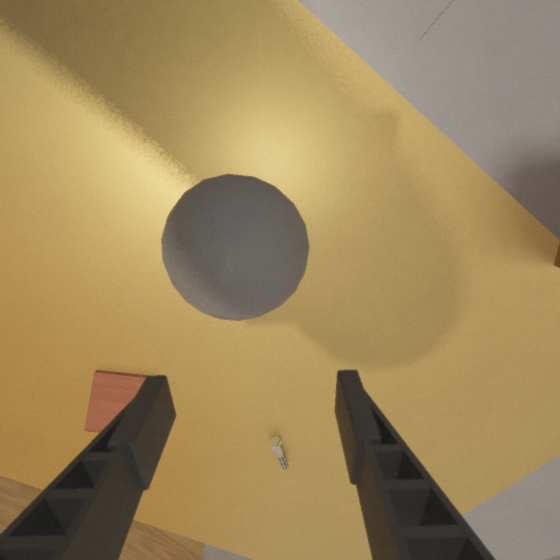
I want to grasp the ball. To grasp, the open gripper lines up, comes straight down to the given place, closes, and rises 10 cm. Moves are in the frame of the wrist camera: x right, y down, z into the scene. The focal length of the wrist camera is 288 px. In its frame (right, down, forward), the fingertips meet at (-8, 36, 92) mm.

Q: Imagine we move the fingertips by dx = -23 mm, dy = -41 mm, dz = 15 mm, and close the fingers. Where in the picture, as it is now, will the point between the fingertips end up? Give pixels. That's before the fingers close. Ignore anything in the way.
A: (195, 266)

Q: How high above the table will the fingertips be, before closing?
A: 68 mm

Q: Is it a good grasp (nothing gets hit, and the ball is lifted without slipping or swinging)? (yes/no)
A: no

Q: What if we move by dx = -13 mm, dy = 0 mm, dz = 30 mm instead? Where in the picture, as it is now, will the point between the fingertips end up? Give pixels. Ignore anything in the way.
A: (228, 365)

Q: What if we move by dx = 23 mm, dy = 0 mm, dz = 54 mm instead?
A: (308, 351)

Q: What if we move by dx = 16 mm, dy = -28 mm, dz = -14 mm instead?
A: (307, 309)

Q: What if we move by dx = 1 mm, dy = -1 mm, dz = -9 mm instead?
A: (255, 401)

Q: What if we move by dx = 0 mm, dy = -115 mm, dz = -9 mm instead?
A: (250, 6)
